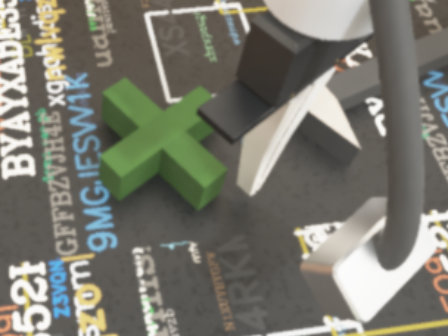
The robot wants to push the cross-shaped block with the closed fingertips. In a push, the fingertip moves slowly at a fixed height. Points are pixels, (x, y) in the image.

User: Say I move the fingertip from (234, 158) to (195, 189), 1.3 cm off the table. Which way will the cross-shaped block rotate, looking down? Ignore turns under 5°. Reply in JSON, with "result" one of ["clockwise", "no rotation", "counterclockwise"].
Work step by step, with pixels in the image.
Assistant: In the image, it goes mostly left.
The center of mass is at (160, 142).
The push's line passes below the center of mass.
Pushing left, below the center of mass, turns it clockwise.
Answer: {"result": "clockwise"}
